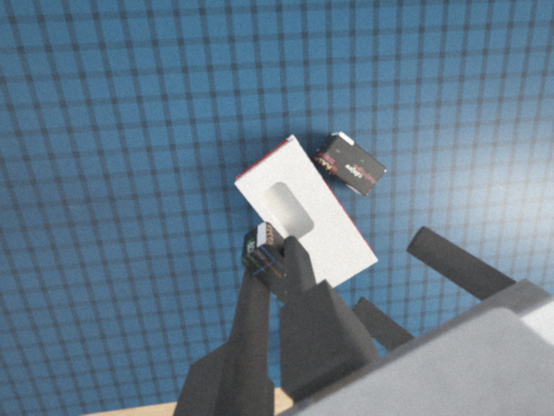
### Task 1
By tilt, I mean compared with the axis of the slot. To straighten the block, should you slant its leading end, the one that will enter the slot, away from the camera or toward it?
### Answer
away
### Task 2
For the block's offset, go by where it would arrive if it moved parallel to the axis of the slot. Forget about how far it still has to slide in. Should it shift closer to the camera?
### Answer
Yes
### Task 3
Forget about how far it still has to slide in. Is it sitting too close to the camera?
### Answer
No
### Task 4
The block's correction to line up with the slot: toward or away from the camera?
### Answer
Toward
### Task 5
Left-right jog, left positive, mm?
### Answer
-8.8 mm
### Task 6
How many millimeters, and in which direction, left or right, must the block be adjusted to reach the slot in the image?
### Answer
8.8 mm, right
